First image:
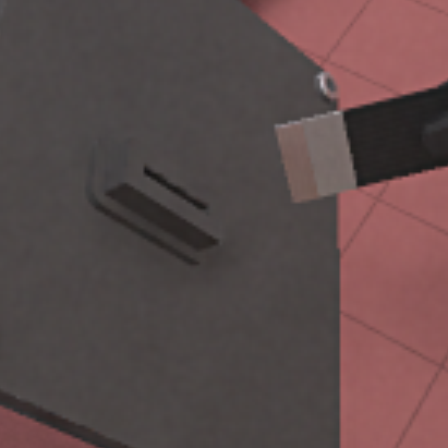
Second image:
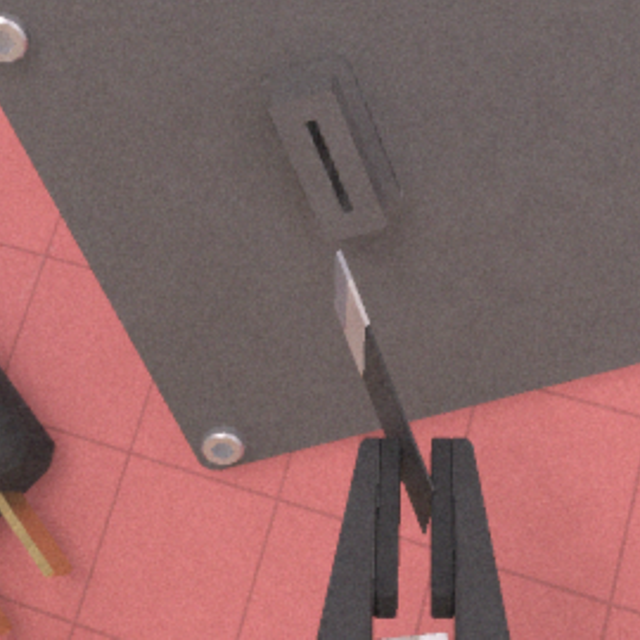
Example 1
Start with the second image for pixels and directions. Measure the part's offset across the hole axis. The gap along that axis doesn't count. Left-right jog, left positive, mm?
2.5 mm
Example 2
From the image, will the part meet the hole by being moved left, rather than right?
Yes
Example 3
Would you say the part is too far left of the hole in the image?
No
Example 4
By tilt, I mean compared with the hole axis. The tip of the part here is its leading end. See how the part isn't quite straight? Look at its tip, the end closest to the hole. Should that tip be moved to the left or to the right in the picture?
Right
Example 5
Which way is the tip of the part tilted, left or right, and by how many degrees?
Left, 25 degrees
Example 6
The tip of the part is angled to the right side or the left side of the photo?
It is angled to the left side.
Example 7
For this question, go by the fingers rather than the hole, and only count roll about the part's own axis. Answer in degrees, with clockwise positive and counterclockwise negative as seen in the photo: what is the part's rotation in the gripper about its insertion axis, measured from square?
+4°
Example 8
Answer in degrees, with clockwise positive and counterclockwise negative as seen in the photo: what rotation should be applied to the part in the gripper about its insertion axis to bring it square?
-4°
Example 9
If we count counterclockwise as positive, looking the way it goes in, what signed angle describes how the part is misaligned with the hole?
-17°
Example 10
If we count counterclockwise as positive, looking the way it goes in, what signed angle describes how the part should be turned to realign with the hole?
17°
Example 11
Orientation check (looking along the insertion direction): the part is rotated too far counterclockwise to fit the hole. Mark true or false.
False
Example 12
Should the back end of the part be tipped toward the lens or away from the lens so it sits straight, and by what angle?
Toward the lens, 24°
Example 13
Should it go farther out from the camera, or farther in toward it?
Farther in toward the camera, 4.6 mm.
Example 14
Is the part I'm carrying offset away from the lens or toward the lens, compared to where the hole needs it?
It's offset away from the lens.
